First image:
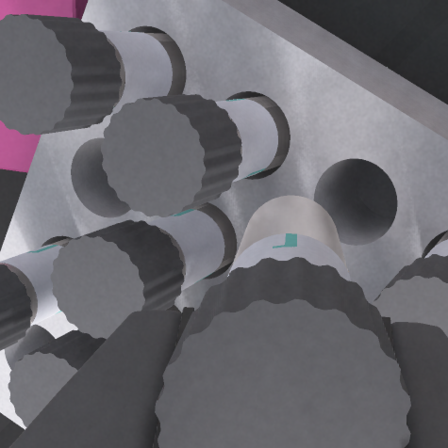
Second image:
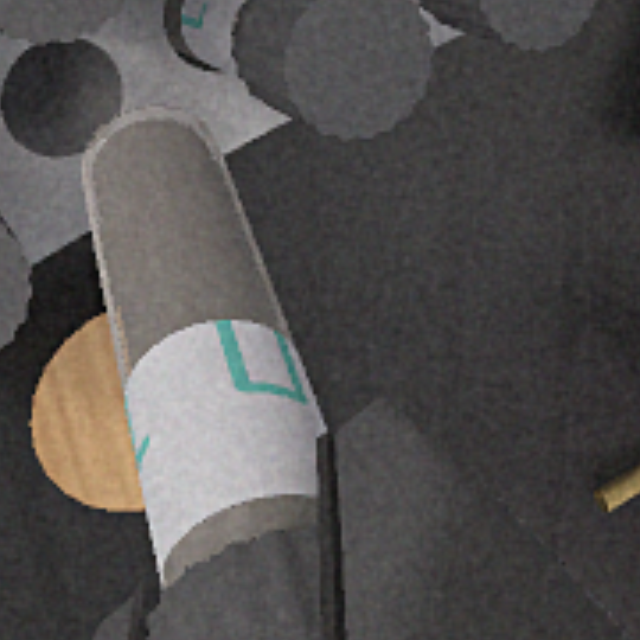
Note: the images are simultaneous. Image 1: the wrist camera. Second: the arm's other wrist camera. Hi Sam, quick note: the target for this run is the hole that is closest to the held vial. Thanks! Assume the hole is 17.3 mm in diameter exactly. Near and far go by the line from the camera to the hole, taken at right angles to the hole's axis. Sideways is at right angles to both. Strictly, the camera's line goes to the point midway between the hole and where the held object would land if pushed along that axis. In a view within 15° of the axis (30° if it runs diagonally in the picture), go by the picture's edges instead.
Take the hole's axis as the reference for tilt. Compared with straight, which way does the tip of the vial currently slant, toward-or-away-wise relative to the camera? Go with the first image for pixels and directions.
Away from the camera
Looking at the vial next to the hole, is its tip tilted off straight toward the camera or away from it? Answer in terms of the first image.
Its tip is tilted off away from the camera.
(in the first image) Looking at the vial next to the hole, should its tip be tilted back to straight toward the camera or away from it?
Its tip should be tilted back toward the camera.
